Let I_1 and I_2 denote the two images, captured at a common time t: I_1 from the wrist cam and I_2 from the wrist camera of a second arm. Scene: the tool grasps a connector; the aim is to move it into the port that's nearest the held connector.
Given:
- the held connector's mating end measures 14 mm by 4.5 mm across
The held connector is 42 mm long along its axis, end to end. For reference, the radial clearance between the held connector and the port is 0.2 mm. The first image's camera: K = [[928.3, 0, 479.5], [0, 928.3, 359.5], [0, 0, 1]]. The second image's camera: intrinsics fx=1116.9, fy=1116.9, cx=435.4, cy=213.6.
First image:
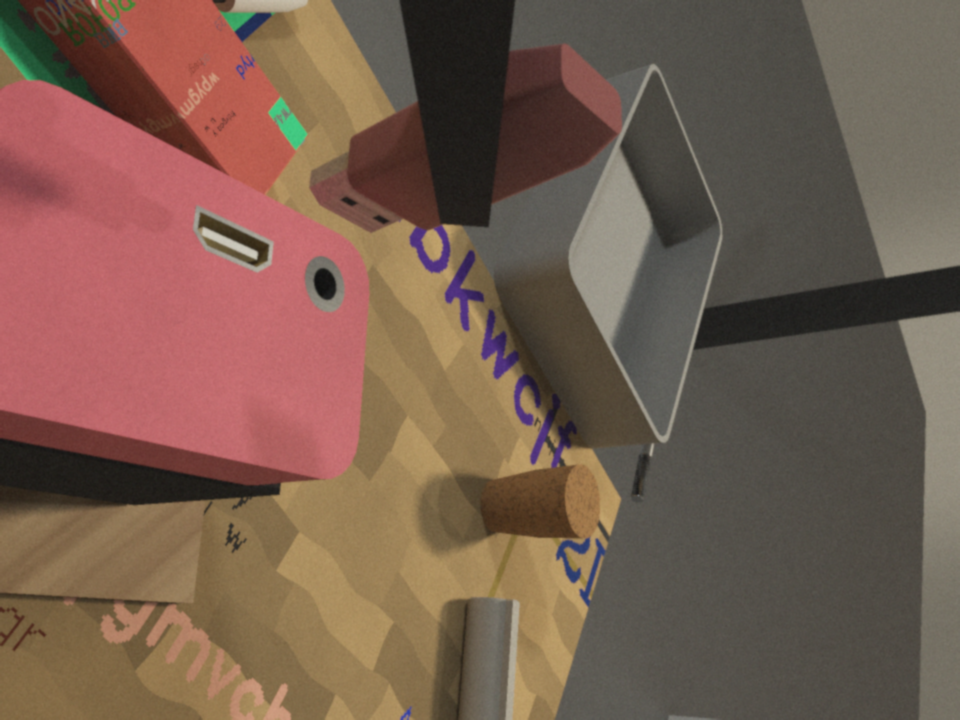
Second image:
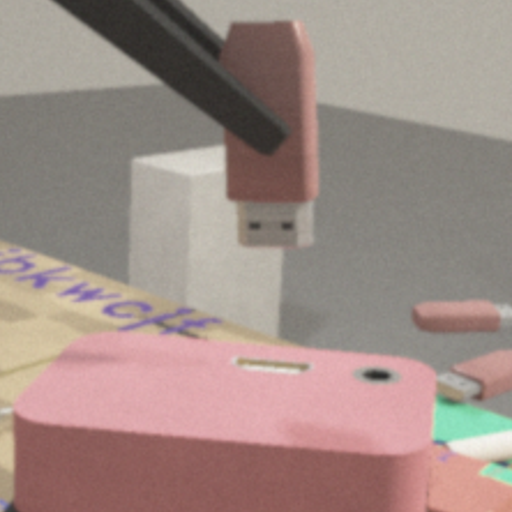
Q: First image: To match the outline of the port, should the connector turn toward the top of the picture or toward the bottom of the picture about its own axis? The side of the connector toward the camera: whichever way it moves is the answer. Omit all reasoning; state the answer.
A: Down
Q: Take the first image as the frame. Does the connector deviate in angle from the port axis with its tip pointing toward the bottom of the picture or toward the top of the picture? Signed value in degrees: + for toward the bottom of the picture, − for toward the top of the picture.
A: 6
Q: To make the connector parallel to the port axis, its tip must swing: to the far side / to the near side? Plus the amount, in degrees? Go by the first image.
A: 3 degrees to the near side
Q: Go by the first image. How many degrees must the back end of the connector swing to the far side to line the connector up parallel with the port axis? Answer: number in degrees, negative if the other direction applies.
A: 3
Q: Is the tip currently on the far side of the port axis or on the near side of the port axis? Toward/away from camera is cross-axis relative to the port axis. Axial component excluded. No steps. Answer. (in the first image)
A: Near side
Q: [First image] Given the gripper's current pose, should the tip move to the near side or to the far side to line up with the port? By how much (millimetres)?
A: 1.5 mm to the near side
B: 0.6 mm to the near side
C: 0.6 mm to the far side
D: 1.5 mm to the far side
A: C
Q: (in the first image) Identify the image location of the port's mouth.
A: (234, 242)
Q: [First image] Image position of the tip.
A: (346, 206)
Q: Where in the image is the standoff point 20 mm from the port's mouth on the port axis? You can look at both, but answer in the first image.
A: (326, 215)
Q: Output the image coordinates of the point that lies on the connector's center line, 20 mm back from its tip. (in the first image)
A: (450, 157)
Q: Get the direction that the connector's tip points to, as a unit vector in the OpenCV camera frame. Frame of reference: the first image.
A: [-0.76, 0.22, 0.61]
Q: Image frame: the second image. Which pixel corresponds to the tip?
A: (274, 245)
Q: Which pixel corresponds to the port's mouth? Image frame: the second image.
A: (271, 365)
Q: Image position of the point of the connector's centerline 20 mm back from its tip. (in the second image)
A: (271, 141)
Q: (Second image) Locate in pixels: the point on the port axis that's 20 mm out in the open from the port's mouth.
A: (277, 268)
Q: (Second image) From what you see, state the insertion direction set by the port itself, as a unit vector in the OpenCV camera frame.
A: [-0.09, 0.97, 0.24]
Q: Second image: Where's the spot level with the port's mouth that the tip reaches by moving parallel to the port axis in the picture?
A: (268, 365)
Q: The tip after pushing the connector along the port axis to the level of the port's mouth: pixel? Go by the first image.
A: (230, 240)
